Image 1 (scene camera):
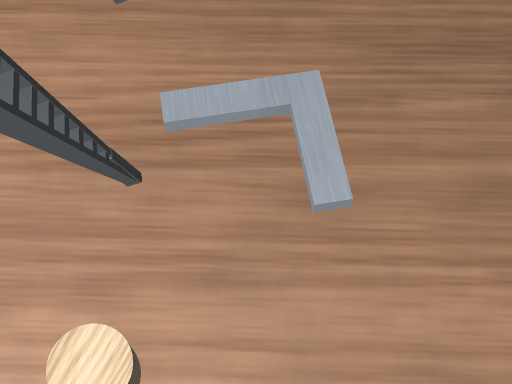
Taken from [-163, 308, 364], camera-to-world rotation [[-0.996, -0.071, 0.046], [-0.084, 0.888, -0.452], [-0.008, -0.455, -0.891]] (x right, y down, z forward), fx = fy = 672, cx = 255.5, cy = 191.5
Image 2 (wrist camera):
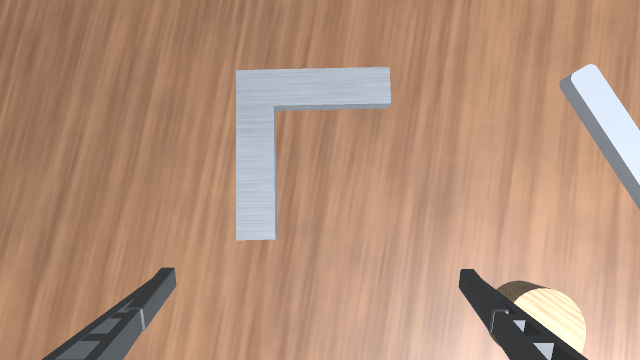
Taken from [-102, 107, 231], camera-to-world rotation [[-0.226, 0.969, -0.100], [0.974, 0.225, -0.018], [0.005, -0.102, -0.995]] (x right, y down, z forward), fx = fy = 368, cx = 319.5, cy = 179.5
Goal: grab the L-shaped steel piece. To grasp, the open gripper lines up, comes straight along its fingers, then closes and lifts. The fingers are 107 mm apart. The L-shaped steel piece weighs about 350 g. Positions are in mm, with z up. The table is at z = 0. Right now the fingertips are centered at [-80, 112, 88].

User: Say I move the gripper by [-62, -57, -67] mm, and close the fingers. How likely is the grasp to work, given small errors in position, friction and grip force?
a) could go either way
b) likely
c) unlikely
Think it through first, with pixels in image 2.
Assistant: Open fingertips: [154, 128] and [339, 129]
Their height above the table: 21 mm
Way in: clear.
Between the pads: nothing. They close 10 mm short of it.
Answer: c

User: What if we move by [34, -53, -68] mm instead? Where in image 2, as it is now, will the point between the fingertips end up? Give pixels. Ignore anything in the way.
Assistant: [210, 296]

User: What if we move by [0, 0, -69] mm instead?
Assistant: [317, 257]

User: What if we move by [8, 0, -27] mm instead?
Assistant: [313, 285]

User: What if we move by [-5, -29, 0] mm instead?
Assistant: [247, 248]
